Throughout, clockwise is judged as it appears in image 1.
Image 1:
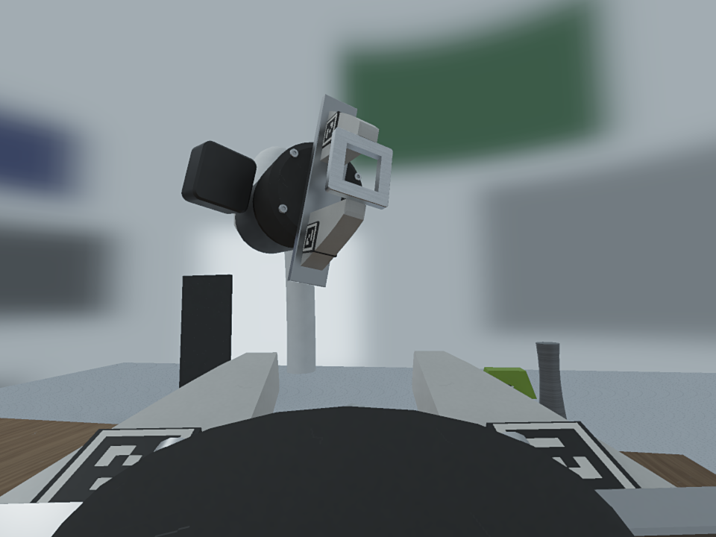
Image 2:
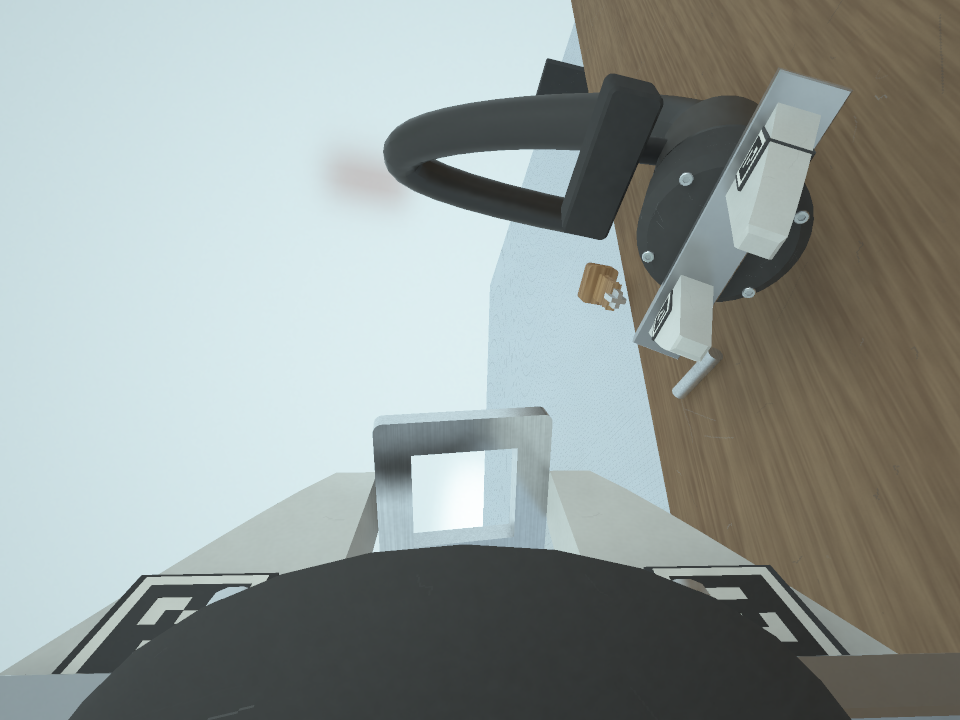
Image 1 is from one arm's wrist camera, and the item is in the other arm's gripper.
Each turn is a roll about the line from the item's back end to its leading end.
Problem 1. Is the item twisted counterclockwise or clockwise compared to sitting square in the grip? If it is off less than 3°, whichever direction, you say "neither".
neither
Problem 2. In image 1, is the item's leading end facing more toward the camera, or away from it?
toward
